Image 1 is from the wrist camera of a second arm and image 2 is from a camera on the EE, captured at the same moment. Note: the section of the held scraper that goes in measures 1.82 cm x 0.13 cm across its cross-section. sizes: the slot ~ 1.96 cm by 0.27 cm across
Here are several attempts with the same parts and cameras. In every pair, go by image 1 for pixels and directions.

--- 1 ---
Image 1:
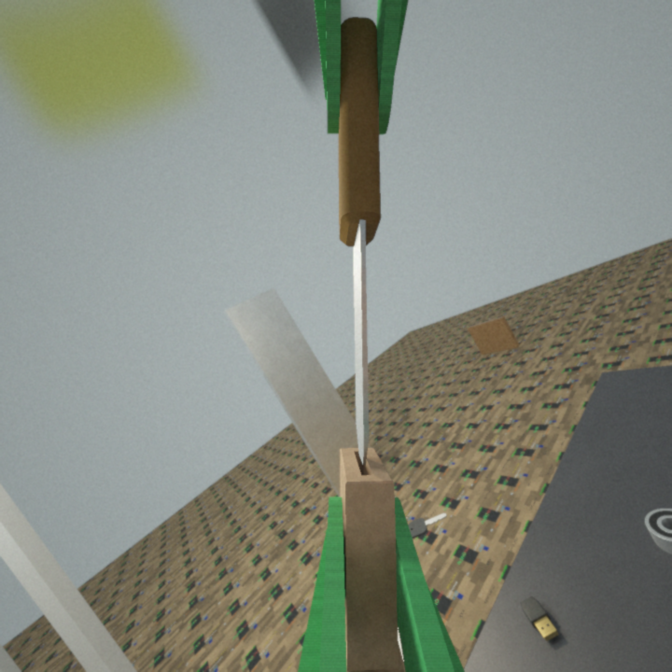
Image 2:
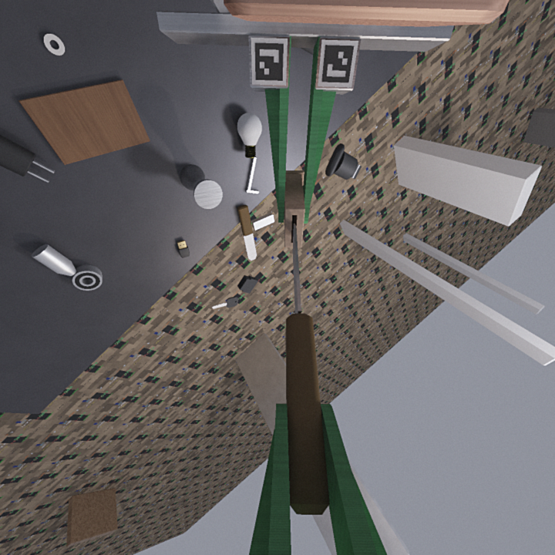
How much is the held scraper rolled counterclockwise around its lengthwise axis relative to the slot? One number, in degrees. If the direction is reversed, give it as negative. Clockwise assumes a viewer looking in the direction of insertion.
0

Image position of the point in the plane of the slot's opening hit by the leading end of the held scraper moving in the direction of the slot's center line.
x=362, y=461

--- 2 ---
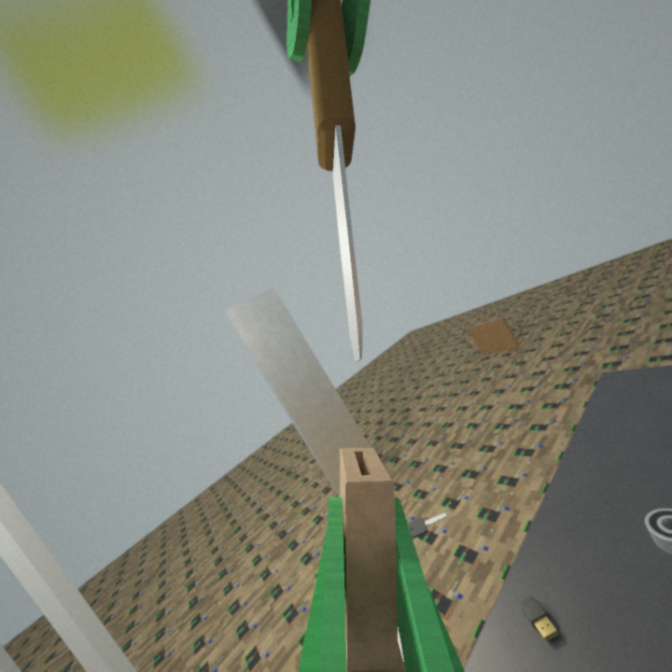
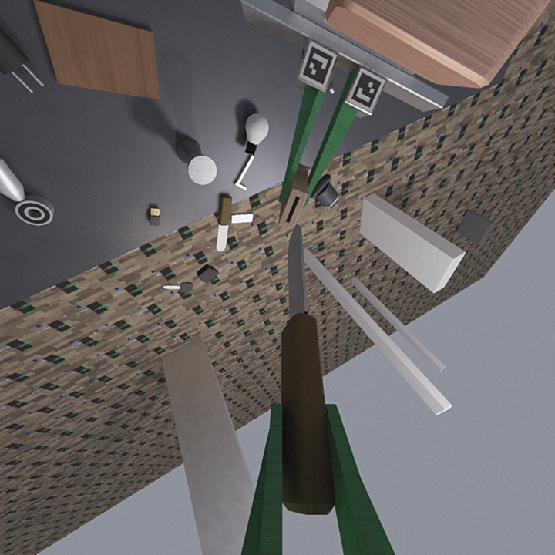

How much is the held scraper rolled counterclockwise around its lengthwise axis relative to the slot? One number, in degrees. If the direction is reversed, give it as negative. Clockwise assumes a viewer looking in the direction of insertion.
1

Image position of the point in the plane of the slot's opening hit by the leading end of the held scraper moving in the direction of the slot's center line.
x=360, y=464
